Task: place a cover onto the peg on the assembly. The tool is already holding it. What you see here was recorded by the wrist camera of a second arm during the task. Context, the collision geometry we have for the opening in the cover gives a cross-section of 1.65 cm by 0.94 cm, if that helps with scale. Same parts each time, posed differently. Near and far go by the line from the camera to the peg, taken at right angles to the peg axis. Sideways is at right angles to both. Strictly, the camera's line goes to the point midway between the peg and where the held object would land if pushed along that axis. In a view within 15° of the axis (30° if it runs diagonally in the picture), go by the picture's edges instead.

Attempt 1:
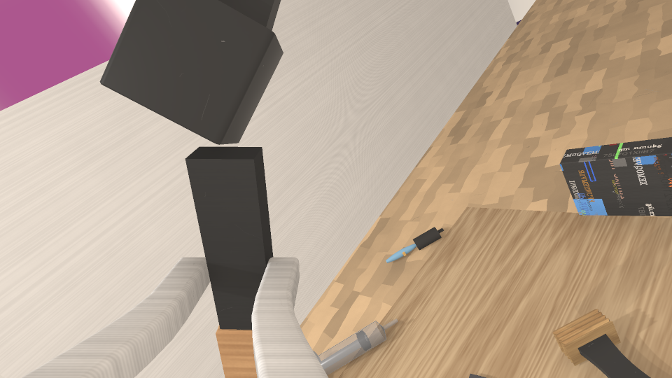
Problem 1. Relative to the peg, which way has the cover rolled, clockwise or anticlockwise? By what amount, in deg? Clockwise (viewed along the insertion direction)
0°
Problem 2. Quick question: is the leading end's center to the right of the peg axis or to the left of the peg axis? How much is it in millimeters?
Left, 8.7 mm
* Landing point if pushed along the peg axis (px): (184, 153)
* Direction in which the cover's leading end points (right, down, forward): [-0.47, 0.87, 0.11]
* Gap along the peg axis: 8.4 mm

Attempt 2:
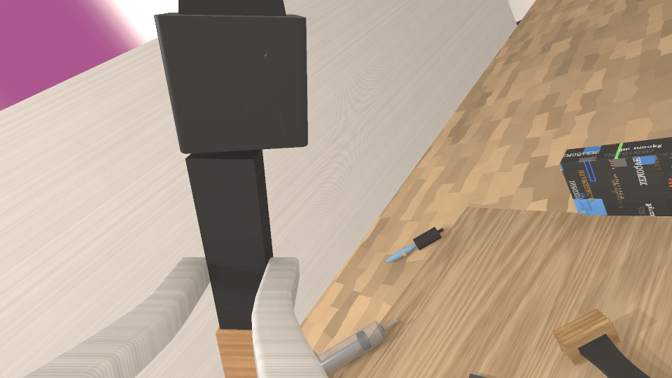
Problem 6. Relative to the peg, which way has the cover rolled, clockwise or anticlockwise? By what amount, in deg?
Anticlockwise, 15°
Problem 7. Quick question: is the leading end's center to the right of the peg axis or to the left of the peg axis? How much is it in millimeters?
Right, 5.1 mm
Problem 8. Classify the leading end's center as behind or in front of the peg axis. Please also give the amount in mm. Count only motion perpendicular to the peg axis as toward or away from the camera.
In front, 2.0 mm
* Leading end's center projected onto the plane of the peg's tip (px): (248, 153)
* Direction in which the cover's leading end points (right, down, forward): [-0.02, 0.88, 0.47]
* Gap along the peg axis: 4.1 mm

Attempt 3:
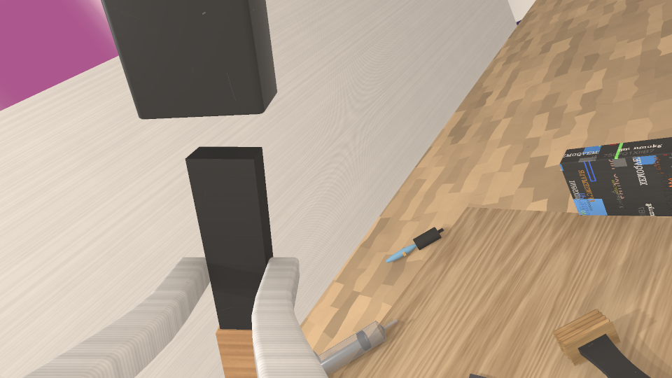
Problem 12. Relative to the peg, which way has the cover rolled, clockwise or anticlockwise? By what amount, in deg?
Anticlockwise, 1°
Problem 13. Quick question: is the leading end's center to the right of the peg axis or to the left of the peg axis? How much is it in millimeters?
Left, 0.7 mm
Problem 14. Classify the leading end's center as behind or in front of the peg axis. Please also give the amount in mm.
Behind, 1.5 mm
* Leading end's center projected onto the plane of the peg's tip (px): (221, 150)
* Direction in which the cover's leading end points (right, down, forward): [0.05, 0.88, 0.48]
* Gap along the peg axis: 10.7 mm

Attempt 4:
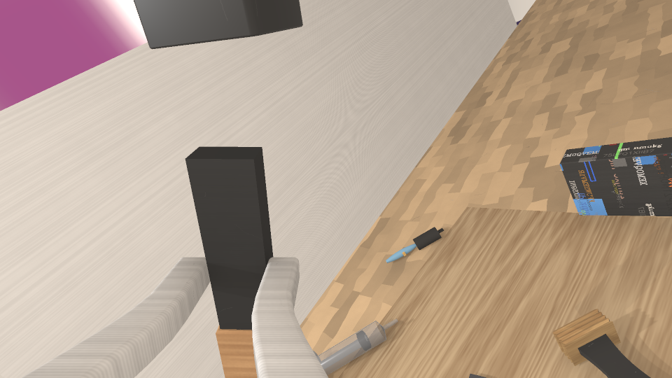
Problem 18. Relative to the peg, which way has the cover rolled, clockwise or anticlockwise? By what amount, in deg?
Clockwise, 20°
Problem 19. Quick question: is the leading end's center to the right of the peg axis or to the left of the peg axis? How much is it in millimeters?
Right, 4.0 mm
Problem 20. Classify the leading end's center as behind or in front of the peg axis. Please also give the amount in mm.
In front, 1.3 mm
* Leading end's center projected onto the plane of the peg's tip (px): (243, 152)
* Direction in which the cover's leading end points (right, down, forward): [0.13, 0.88, 0.45]
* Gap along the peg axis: 24.3 mm

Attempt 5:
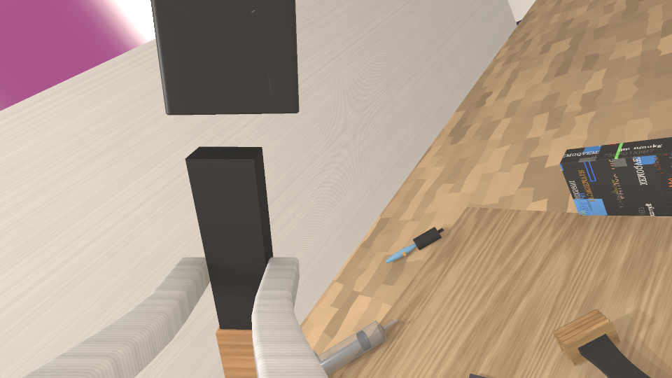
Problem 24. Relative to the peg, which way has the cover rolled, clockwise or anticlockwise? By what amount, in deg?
Anticlockwise, 9°
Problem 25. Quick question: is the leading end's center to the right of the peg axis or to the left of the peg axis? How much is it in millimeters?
Right, 4.3 mm
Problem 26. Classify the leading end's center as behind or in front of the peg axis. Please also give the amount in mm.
In front, 1.6 mm
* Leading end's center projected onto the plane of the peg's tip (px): (244, 153)
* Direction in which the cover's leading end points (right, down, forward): [0.01, 0.96, 0.27]
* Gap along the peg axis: 9.6 mm

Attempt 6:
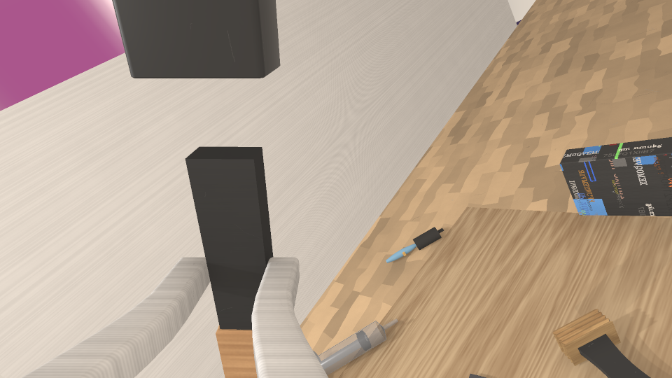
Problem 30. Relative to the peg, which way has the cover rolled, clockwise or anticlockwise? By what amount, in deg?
0°
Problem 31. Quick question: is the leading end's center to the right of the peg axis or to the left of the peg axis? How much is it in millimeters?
0.0 mm
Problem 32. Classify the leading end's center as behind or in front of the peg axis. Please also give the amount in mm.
0.0 mm
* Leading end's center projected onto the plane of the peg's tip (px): (225, 152)
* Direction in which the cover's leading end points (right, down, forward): [0.00, 0.90, 0.44]
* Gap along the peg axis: 17.8 mm

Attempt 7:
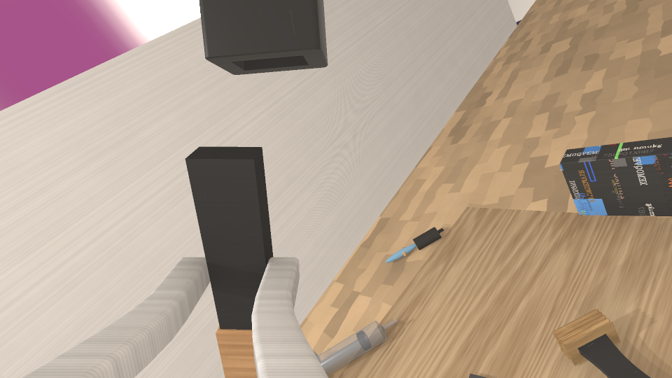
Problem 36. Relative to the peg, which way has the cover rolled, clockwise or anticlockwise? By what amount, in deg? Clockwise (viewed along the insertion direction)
Clockwise, 1°
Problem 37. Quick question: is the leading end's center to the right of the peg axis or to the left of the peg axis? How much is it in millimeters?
Right, 12.9 mm
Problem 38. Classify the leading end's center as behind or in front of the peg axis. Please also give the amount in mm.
Behind, 9.0 mm
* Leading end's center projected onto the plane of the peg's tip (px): (277, 136)
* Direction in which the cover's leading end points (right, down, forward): [0.07, 0.99, 0.12]
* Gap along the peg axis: 18.1 mm

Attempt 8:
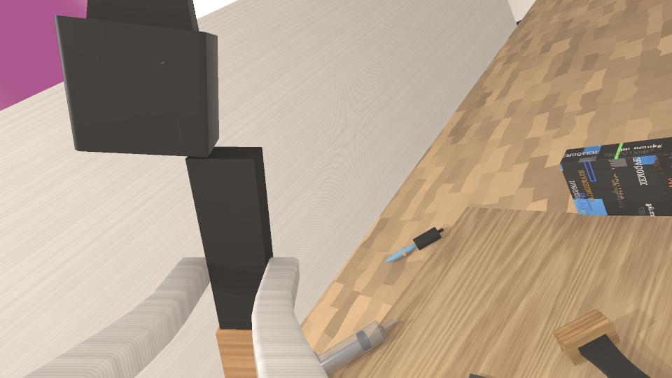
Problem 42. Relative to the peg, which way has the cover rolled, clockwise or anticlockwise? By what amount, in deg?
Anticlockwise, 11°
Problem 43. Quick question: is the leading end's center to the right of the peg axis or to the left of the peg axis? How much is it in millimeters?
Left, 14.1 mm
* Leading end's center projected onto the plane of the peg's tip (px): (158, 153)
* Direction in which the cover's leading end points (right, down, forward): [-0.10, 0.93, 0.35]
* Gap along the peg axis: 2.3 mm
